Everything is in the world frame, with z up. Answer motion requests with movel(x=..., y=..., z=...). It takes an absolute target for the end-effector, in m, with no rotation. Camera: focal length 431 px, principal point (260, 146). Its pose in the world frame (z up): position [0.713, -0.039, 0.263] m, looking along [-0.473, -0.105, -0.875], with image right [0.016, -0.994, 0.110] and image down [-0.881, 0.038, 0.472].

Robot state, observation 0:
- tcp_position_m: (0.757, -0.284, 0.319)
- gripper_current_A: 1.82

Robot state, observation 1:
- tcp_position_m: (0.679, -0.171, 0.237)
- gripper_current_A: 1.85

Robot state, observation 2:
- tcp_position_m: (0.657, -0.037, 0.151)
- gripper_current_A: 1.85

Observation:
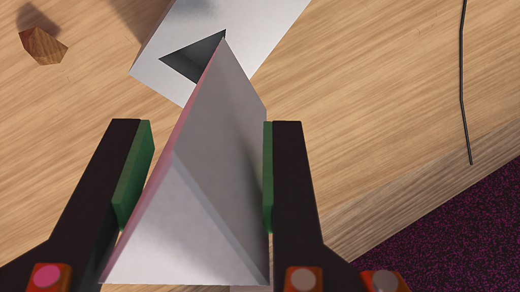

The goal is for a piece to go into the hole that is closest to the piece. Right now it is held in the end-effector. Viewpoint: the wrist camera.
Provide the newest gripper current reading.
1.85 A

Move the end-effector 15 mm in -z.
movel(x=0.657, y=-0.037, z=0.136)

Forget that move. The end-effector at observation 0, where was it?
(0.757, -0.284, 0.319)
